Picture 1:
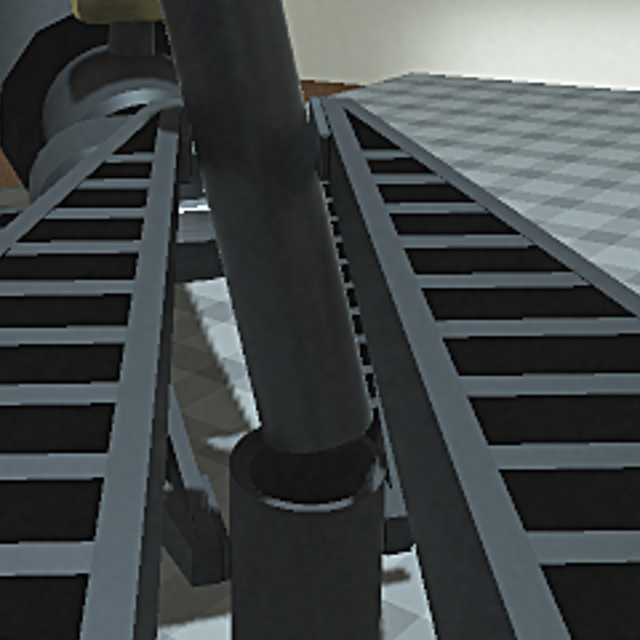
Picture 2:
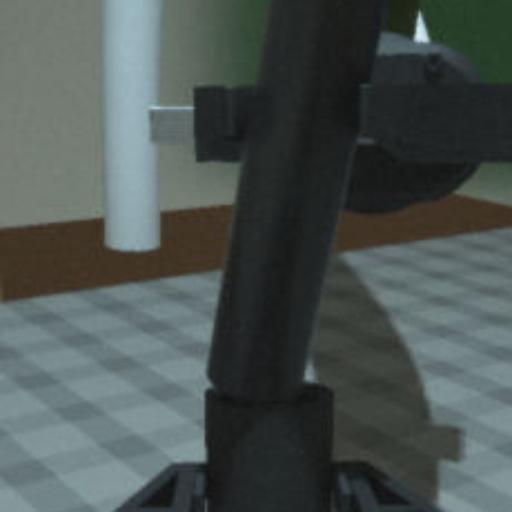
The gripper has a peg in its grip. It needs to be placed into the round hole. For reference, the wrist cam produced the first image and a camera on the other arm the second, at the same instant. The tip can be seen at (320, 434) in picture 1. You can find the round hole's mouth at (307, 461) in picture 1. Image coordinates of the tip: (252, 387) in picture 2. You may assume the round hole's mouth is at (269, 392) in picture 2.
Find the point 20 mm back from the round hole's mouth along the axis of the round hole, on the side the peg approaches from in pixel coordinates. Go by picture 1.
(308, 343)
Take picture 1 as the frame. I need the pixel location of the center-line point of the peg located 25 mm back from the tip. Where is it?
(284, 280)
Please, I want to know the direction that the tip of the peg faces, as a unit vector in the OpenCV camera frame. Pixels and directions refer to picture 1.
[0.22, 0.96, 0.16]
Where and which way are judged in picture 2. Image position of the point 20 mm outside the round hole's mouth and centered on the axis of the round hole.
(269, 280)
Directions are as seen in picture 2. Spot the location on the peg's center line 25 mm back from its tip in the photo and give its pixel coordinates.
(279, 250)
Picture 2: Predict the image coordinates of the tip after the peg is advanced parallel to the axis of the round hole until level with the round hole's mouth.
(252, 398)
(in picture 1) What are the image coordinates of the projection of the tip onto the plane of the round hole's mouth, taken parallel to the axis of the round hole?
(319, 445)
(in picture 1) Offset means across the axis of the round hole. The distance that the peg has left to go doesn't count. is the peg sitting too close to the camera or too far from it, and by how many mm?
too far from the camera, 4 mm
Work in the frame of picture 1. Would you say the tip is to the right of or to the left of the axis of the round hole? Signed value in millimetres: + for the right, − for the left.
+2
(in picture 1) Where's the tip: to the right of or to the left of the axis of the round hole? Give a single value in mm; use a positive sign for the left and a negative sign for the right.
-2
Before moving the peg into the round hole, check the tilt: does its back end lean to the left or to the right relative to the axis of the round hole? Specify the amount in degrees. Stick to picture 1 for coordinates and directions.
13° left
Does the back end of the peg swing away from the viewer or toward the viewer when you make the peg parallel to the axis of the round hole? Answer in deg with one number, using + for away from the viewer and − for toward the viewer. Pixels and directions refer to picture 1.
-7
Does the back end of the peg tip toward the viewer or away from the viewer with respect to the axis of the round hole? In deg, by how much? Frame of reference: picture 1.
7° away
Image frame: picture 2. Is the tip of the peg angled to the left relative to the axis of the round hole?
yes
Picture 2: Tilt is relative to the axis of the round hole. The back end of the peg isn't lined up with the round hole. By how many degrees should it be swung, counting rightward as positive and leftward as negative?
-10°
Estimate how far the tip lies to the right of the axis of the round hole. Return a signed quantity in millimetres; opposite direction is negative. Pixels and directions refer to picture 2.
-3
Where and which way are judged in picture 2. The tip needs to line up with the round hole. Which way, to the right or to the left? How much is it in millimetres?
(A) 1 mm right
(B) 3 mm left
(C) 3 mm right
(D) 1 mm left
C
